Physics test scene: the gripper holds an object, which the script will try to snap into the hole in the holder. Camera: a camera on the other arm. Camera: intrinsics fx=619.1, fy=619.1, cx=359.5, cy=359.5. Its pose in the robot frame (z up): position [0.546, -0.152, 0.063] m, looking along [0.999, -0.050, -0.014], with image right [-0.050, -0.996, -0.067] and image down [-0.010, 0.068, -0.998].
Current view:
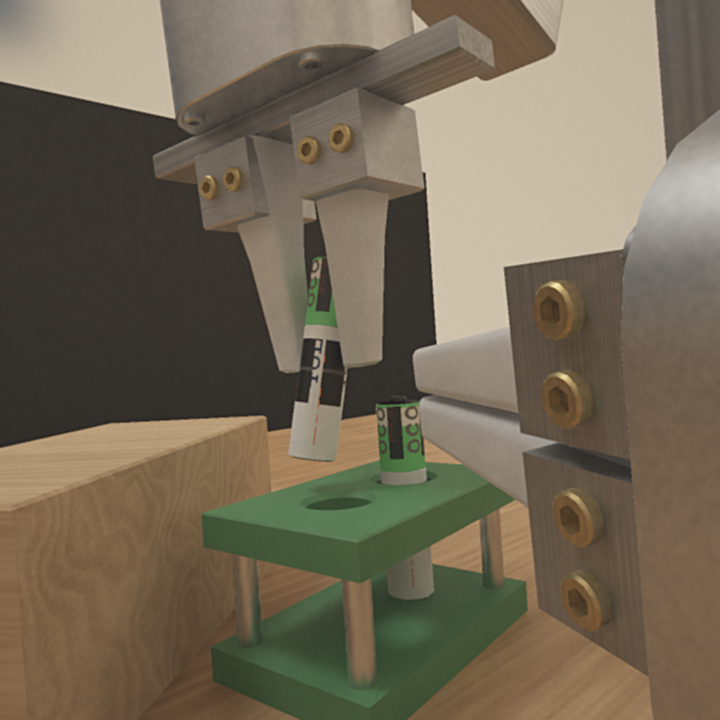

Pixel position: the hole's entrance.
(338, 500)
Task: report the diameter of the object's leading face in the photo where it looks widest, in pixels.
46 px
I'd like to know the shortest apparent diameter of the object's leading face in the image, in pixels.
4 px
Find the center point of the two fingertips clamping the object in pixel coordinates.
(328, 368)
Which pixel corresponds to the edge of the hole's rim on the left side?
(305, 502)
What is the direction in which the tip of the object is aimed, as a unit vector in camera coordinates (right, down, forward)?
[-0.12, 0.99, -0.07]
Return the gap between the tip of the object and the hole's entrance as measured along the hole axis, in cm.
0.7 cm
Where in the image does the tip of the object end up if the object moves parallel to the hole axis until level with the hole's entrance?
(314, 489)
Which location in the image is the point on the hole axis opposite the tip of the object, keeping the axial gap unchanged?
(336, 466)
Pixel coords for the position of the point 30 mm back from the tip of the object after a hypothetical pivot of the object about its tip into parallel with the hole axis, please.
(302, 321)
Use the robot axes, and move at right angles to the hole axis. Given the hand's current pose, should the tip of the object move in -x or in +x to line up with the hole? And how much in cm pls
-x, 1.1 cm
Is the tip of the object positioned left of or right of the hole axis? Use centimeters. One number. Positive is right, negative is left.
-0.5
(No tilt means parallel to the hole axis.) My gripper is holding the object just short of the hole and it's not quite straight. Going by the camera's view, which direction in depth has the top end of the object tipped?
Away from the camera
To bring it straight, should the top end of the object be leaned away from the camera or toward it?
Lean it 4 degrees toward the camera.
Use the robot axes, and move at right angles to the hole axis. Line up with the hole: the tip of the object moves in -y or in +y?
-y
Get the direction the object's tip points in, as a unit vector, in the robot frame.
[-0.08, 0.19, -0.98]
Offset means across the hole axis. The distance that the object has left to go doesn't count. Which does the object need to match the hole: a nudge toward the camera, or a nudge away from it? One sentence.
It needs a nudge toward the camera.
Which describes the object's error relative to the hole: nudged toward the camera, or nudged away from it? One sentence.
It's nudged away from the camera.
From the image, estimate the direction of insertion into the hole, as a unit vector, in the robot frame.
[0.00, 0.00, -1.00]
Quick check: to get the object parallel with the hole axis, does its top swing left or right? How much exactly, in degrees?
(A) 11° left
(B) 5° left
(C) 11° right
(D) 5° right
A
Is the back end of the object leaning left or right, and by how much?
Right, 11°
